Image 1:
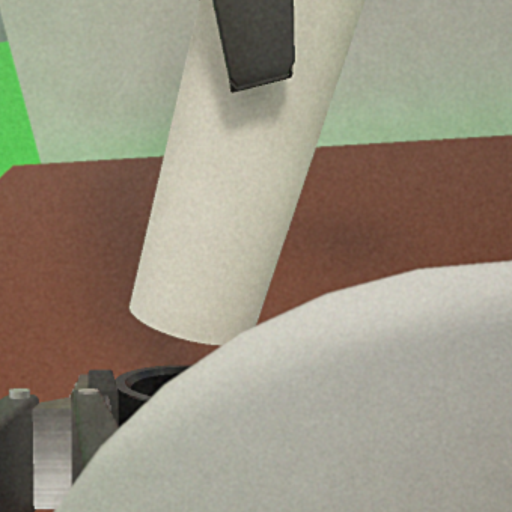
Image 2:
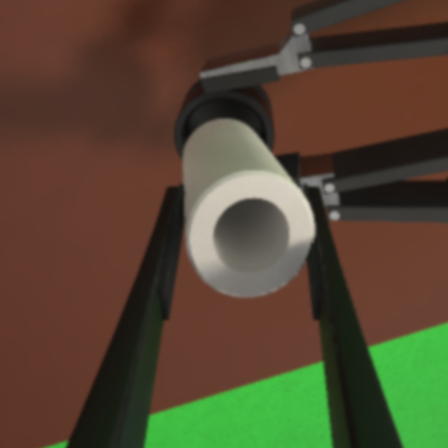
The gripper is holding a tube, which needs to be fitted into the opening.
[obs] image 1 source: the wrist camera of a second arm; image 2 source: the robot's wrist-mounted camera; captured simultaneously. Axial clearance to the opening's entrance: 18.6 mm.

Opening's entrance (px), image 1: [193, 382]
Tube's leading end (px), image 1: [190, 319]
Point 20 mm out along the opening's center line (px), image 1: [196, 314]
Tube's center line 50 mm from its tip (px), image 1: [243, 130]
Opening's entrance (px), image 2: [224, 137]
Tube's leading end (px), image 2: [223, 159]
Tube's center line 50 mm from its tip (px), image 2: [237, 195]
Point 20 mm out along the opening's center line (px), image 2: [221, 157]
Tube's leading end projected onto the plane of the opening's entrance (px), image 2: [226, 140]
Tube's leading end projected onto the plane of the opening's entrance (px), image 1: [188, 382]
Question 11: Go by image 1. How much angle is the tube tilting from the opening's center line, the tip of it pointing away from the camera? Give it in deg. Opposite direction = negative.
9
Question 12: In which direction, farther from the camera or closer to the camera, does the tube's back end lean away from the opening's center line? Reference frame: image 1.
Closer
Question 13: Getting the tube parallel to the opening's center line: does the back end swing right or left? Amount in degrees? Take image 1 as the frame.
Left, 13°
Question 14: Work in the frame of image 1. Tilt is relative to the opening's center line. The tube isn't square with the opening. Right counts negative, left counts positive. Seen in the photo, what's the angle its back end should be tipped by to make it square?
13°
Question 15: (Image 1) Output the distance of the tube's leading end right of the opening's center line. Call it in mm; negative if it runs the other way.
-1
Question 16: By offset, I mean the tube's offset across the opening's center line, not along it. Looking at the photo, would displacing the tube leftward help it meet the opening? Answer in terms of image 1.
No
